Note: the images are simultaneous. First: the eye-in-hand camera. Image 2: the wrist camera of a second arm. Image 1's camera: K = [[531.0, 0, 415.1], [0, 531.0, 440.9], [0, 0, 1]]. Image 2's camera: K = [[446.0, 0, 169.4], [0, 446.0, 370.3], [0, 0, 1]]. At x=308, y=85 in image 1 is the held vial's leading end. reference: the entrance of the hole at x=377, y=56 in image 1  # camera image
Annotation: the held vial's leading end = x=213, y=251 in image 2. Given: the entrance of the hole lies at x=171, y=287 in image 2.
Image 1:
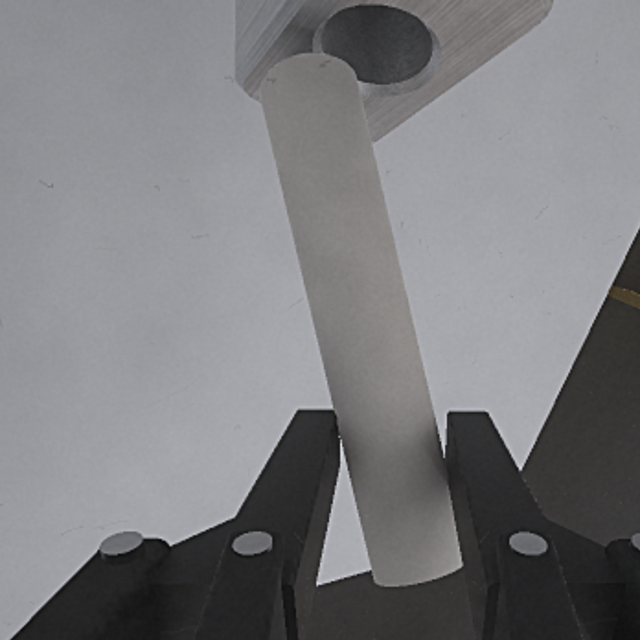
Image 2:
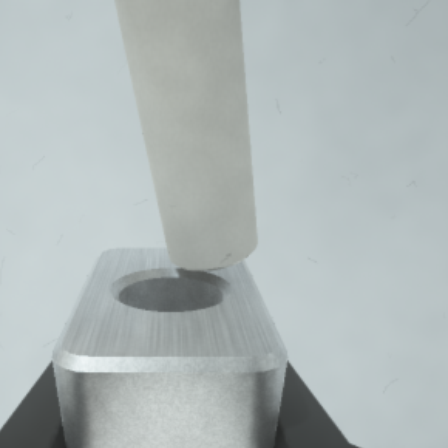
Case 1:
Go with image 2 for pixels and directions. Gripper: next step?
Swing the held vial's tail end 11 degrees right and 9 degrees to the far side, pivoting on its tip. Move the held vial 9.0 mm left and 11.5 mm to the near side. Then slide it straight in.
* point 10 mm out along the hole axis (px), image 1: x=376, y=106
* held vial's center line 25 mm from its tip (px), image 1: x=336, y=205
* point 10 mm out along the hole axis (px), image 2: x=171, y=239
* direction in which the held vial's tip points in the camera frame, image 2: [0.19, 0.76, 0.62]
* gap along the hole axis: 4.4 mm
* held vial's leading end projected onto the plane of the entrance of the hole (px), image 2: x=212, y=270
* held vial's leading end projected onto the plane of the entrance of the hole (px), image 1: x=308, y=63
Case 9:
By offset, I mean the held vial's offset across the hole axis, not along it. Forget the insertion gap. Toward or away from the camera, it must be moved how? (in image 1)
Toward the camera
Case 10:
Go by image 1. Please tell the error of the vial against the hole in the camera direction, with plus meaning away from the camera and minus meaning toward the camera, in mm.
+4.4 mm
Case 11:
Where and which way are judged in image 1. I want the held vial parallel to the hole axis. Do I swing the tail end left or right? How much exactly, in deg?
14 degrees left
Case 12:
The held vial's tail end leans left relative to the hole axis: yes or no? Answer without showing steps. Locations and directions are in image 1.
no
